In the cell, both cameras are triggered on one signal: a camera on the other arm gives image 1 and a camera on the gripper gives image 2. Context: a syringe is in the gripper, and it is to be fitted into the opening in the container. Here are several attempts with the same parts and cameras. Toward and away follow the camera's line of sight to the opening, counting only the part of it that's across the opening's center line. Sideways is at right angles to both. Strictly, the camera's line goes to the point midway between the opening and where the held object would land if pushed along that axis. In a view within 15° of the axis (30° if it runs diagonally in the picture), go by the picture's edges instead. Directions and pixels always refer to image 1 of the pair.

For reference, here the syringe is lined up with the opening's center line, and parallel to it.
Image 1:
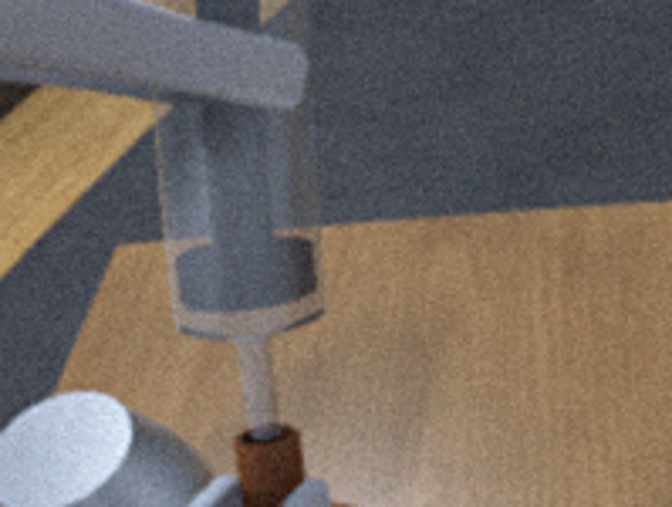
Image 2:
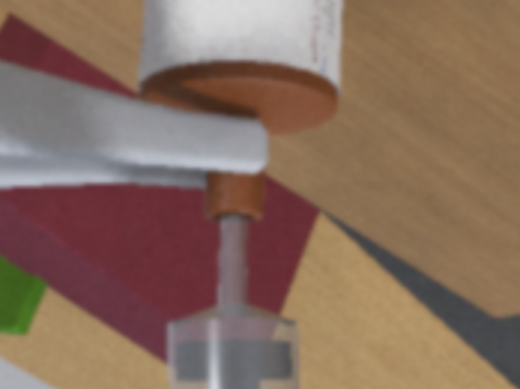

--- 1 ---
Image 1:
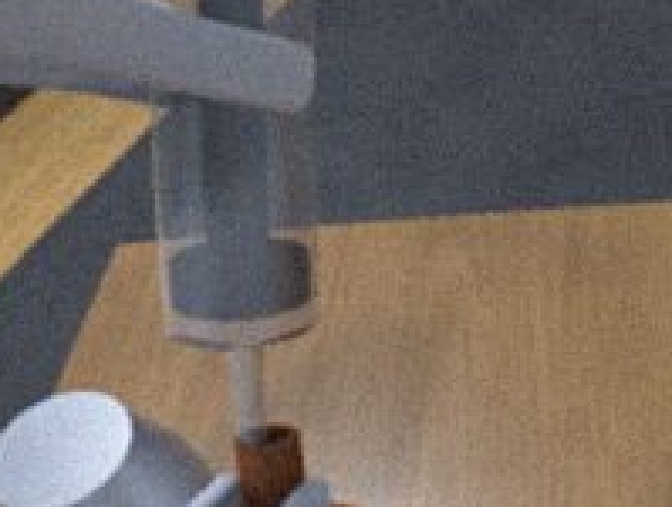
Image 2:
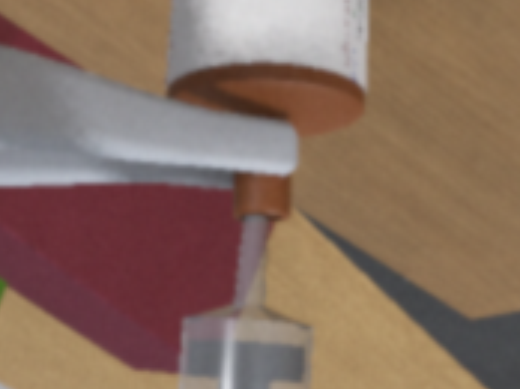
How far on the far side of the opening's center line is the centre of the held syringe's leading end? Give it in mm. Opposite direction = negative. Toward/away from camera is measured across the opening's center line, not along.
-1
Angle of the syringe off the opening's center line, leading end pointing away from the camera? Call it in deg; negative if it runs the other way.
4
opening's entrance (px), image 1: (266, 434)
